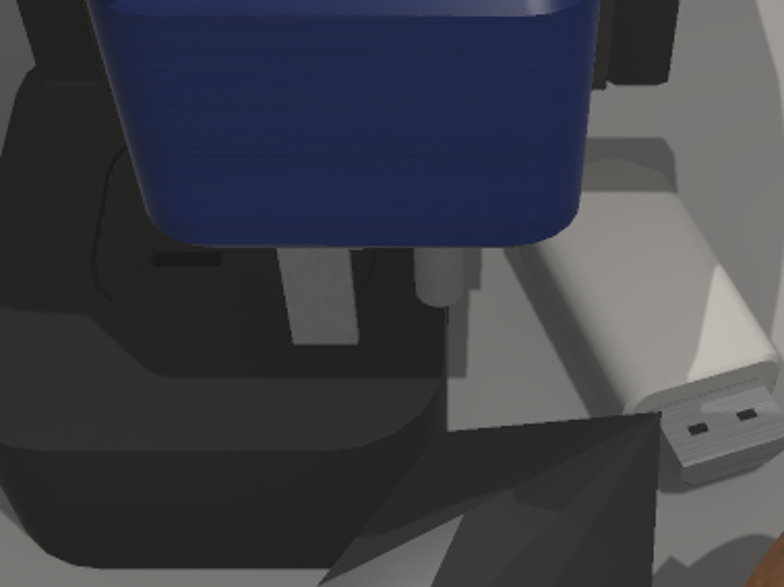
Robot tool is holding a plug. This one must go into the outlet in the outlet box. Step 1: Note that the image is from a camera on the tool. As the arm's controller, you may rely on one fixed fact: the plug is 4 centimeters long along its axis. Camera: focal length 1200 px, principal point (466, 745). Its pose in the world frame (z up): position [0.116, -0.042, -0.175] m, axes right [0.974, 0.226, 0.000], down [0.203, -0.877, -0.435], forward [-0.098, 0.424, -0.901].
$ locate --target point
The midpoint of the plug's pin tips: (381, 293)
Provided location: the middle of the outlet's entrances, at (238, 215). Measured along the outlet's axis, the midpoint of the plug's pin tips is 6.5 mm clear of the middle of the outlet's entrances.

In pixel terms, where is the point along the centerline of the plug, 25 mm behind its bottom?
(361, 54)
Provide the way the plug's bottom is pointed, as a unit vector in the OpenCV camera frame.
[0.00, 0.44, 0.90]
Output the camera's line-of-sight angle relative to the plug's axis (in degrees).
47°
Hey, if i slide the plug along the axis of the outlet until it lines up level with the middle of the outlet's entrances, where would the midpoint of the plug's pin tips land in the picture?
(385, 341)
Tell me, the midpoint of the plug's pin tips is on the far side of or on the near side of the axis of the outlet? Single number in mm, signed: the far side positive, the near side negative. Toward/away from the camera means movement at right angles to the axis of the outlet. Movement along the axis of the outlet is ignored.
-21
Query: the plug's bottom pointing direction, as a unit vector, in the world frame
[0.00, 0.00, -1.00]
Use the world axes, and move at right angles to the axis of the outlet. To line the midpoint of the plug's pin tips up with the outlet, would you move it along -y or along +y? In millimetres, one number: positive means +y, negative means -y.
+14
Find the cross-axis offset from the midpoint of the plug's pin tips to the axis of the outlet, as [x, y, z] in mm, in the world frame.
[-20.7, 14.4, 0.0]
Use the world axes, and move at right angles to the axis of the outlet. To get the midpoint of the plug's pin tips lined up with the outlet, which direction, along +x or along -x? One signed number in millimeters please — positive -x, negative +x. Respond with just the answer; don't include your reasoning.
+21
